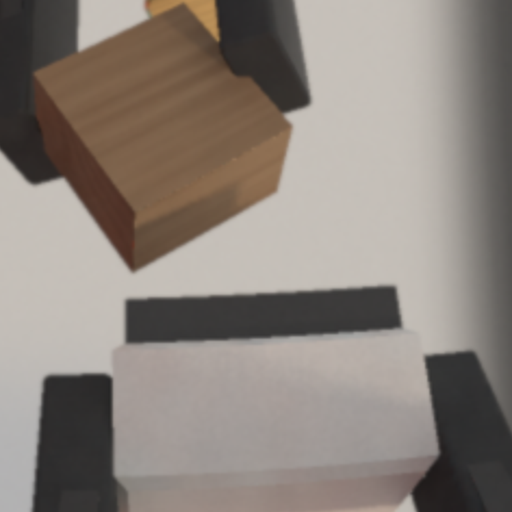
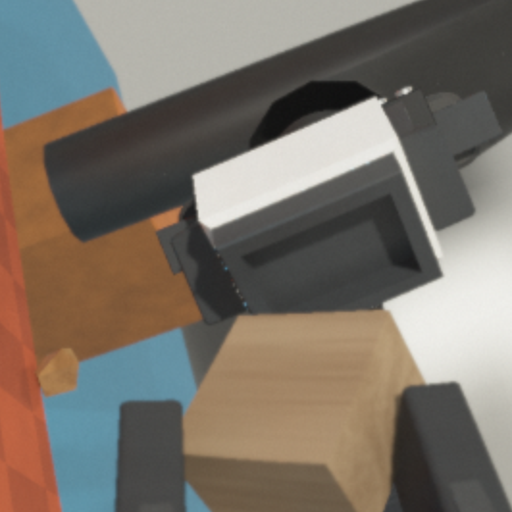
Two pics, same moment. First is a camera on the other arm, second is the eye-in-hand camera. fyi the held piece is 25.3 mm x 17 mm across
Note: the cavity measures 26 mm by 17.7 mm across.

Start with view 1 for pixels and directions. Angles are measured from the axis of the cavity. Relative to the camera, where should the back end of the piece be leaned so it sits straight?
Away from the camera
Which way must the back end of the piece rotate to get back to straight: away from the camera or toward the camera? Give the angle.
Away from the camera, 4°
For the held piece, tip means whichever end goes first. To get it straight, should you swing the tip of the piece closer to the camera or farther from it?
closer
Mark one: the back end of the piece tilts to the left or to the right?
left
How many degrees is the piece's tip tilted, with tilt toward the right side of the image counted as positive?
31°
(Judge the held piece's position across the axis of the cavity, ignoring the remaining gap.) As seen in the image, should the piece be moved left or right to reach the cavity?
Right
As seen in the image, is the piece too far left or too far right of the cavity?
Too far left
